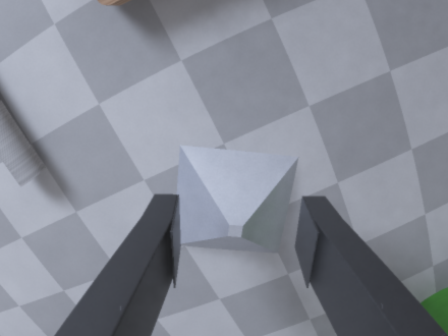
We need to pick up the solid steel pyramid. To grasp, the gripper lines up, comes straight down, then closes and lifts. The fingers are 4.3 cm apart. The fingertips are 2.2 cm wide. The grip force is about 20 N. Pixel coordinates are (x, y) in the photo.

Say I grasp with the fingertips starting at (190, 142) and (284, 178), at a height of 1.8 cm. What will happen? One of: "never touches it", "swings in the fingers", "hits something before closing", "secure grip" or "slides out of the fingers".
never touches it
